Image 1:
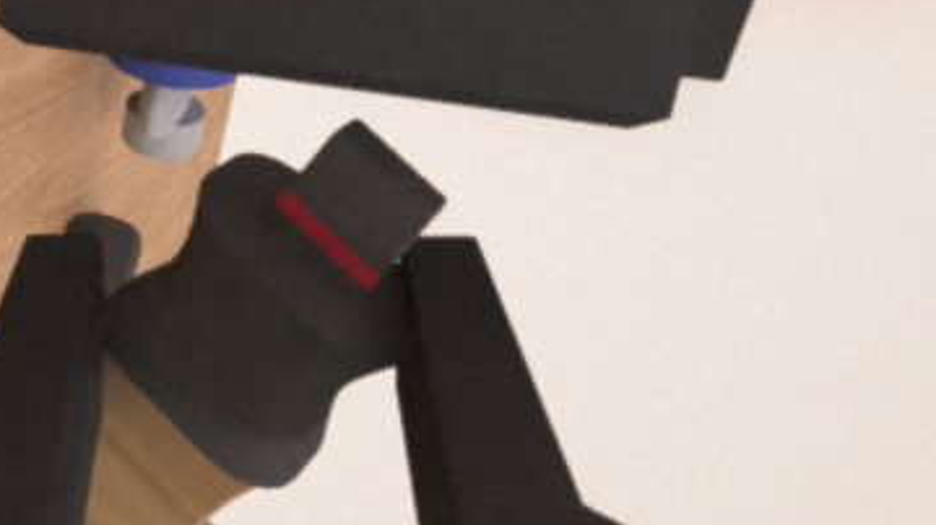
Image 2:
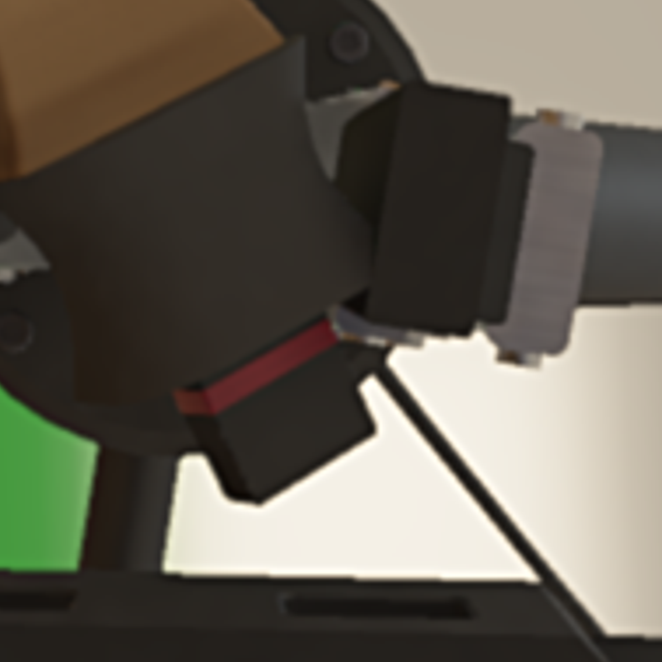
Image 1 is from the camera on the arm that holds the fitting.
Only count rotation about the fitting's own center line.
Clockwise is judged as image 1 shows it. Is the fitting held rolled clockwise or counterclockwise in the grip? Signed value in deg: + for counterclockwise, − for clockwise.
-29
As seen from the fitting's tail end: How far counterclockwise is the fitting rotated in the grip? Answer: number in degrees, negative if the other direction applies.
29
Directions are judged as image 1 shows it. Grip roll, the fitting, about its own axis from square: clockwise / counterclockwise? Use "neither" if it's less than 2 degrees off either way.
clockwise
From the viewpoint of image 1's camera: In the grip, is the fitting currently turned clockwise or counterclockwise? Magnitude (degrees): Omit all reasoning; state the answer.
clockwise, 29 degrees
